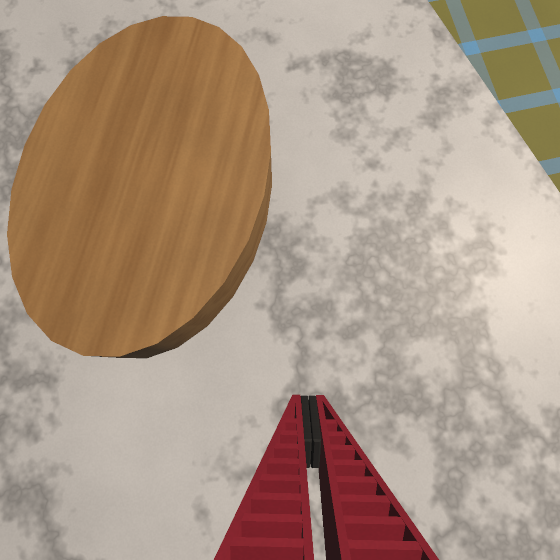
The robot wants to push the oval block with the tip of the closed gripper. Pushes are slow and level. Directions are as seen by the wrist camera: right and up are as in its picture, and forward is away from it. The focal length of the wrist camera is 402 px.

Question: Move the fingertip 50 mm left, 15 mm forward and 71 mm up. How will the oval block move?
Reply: It slides along with almost no turn.

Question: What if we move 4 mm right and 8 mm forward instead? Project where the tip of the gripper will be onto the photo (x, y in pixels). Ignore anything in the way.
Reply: (316, 401)

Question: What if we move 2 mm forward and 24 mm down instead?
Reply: (307, 476)
